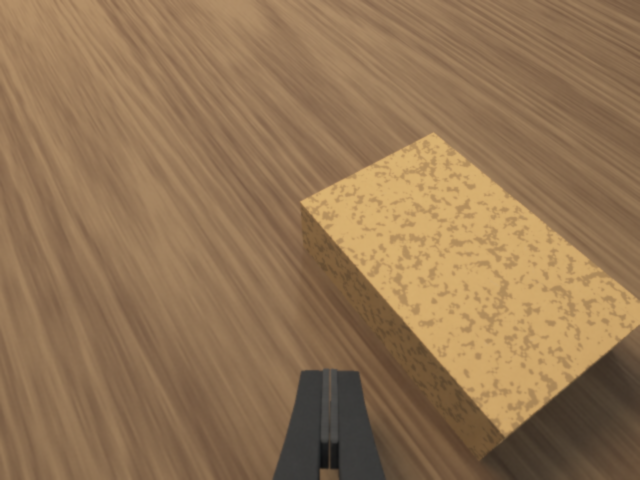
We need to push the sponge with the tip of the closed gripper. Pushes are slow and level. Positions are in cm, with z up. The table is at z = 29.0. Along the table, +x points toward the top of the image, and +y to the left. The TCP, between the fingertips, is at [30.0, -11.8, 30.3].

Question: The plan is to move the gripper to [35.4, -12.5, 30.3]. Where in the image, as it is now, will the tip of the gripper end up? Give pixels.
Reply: [348, 227]

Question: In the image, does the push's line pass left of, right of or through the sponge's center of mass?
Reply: Left of it

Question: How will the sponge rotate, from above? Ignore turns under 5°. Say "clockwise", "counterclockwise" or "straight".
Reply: clockwise

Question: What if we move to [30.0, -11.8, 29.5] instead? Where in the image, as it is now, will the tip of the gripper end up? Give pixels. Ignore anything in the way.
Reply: [329, 389]
